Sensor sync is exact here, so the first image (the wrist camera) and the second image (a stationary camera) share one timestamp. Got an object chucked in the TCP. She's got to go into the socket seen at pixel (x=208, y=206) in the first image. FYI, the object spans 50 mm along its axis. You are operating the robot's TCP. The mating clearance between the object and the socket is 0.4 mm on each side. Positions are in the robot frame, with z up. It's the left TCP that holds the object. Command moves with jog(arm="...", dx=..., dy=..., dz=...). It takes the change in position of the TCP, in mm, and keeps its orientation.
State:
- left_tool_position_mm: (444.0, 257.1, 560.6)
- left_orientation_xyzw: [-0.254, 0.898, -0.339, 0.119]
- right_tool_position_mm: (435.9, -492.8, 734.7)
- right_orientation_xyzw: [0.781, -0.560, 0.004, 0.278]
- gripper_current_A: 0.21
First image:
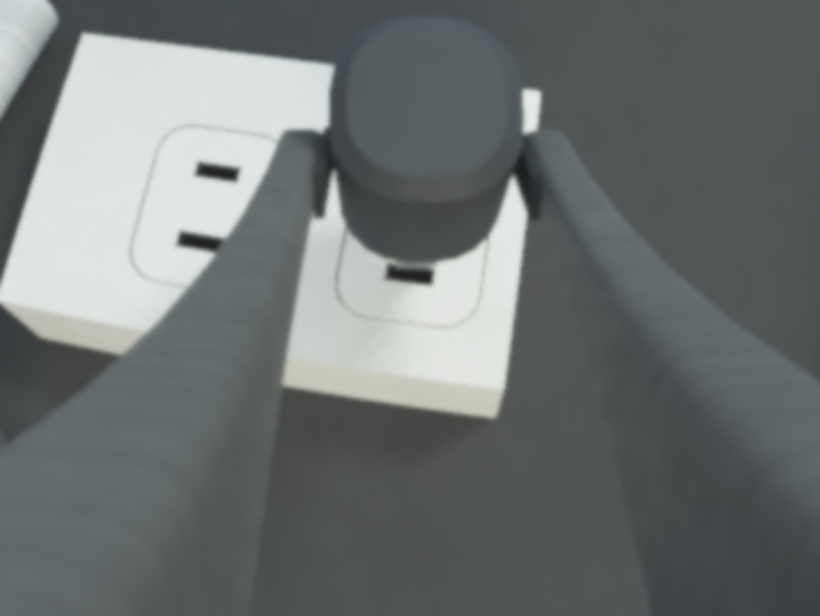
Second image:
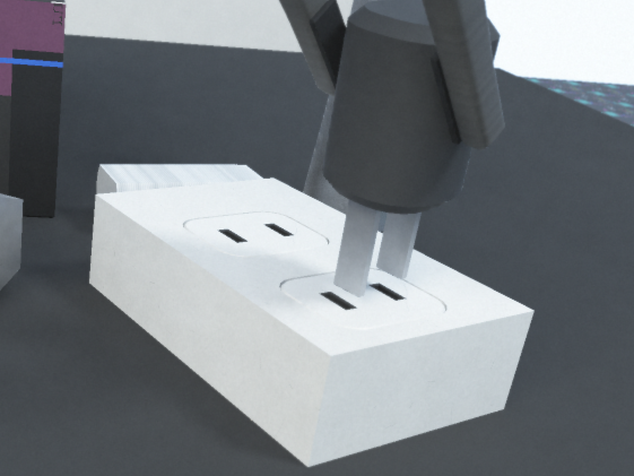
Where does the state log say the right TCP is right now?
(435.9, -492.8, 734.7)

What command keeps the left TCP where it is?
jog(arm="left", dx=0.0, dy=0.0, dz=0.0)
